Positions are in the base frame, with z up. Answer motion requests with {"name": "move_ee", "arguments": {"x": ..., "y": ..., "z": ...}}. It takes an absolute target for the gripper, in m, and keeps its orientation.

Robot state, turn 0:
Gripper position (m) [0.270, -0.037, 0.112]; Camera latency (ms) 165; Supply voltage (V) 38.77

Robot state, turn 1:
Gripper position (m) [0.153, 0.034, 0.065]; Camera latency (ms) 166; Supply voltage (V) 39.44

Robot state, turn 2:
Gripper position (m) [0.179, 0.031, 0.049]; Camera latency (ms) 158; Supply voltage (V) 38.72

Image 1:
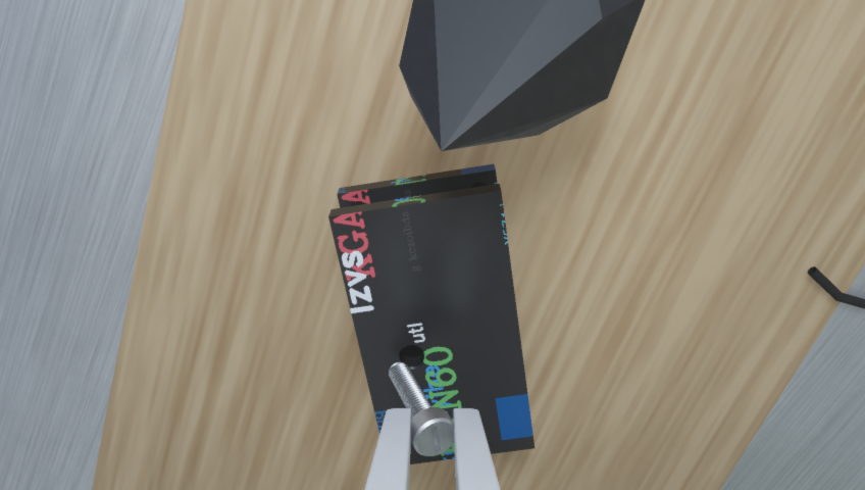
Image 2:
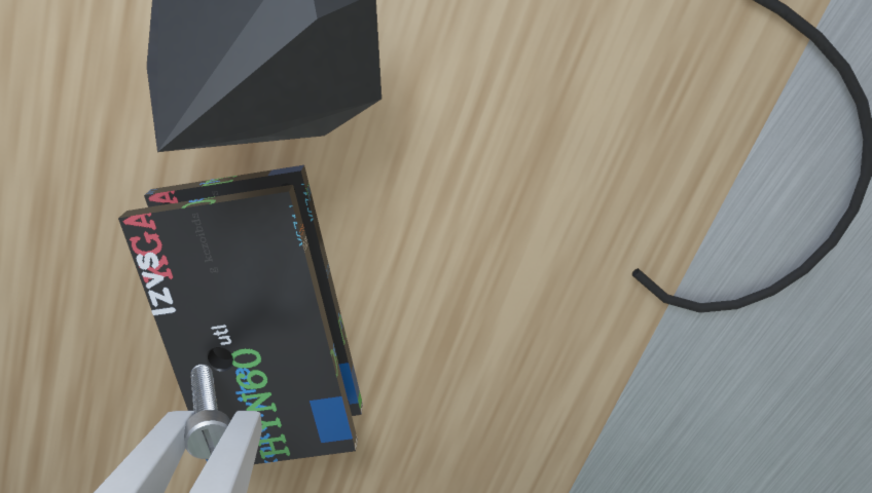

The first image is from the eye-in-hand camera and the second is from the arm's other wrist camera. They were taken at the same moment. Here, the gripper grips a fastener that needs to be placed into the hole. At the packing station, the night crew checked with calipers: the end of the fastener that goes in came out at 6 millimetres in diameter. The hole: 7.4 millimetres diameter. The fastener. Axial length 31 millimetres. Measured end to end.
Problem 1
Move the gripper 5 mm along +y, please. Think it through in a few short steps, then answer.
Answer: Now at [0.179, 0.031, 0.049]
Move by [0.000, 0.005, 0.000]
x: 0.179 + 0.000 = 0.179
y: 0.031 + 0.005 = 0.036
z: 0.049 + 0.000 = 0.049
Final answer: {"name": "move_ee", "arguments": {"x": 0.179, "y": 0.036, "z": 0.049}}
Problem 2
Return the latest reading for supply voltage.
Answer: 38.72 V
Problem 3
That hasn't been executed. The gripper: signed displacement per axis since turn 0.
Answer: [-0.091, 0.068, -0.063]
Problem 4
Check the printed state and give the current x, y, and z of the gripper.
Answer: [0.179, 0.031, 0.049]
